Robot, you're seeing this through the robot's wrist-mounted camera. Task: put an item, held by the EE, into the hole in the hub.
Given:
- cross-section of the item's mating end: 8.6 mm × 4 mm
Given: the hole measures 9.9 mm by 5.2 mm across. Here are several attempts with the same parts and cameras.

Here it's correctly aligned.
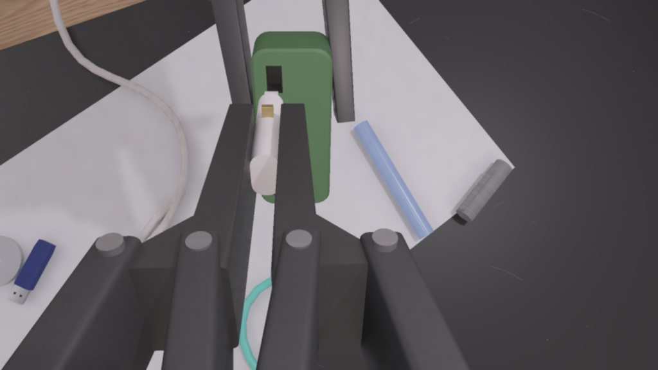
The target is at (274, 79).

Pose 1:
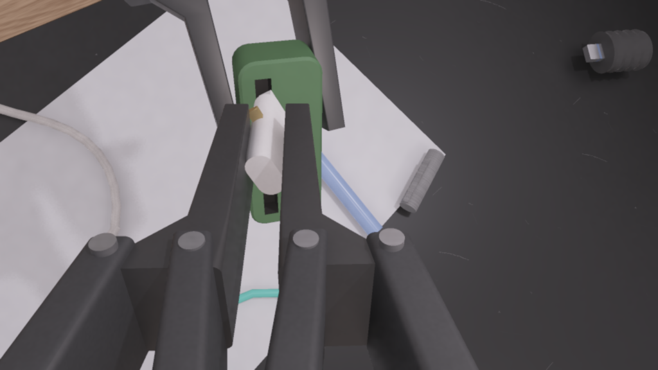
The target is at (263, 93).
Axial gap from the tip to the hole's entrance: 4.8 mm

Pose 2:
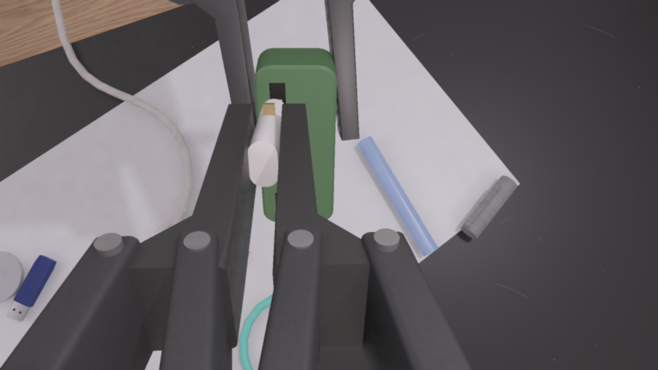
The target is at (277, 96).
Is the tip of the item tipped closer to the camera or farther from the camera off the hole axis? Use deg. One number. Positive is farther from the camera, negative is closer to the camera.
8
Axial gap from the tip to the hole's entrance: 9.2 mm

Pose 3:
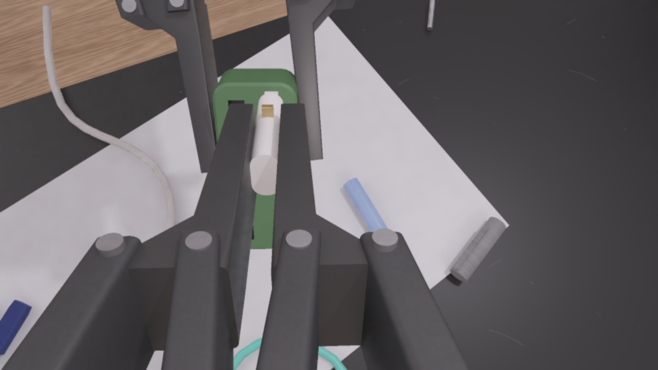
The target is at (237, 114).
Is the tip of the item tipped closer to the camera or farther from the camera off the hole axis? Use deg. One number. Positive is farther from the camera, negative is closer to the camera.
-7
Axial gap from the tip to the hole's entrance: 4.5 mm

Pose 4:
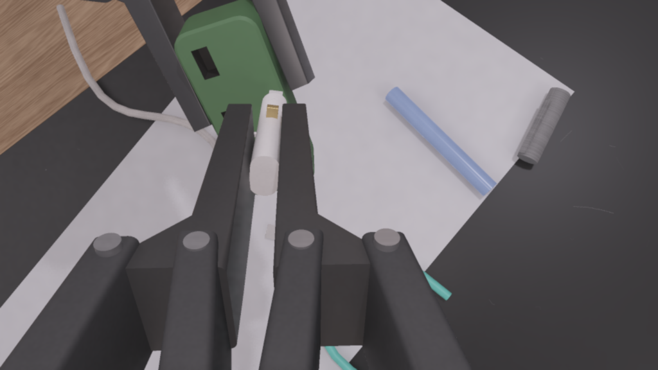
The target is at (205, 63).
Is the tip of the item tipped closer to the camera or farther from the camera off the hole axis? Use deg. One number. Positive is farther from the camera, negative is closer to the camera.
-1
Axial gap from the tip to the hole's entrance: 6.5 mm

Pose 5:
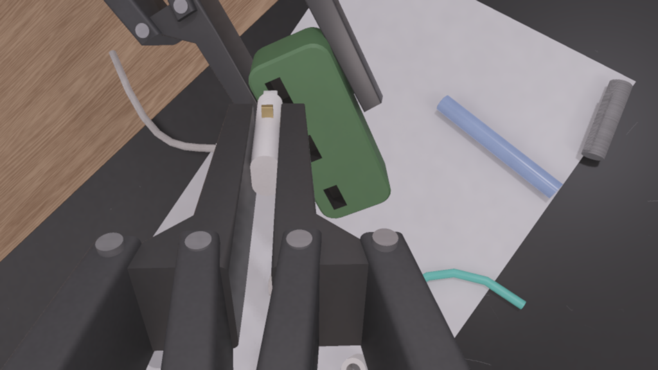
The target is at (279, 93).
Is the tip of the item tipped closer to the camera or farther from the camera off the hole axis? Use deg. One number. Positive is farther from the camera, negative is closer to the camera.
-2
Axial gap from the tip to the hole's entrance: 1.4 mm

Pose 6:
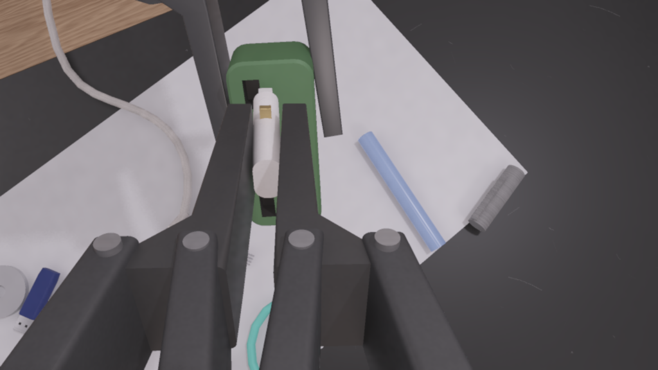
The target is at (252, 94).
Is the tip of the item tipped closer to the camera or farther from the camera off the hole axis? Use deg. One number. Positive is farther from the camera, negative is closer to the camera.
-4
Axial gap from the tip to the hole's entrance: 2.4 mm

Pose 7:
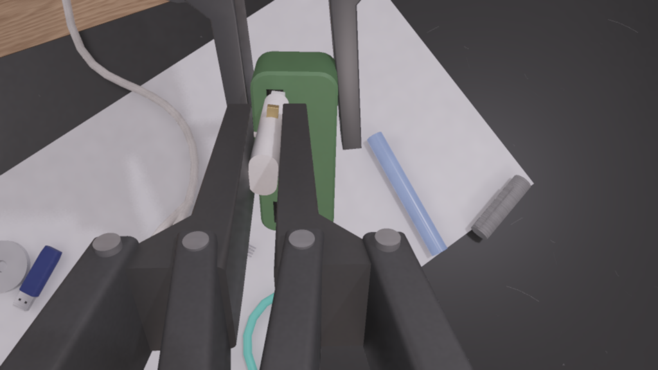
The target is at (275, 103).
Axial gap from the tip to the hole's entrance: 0.2 mm
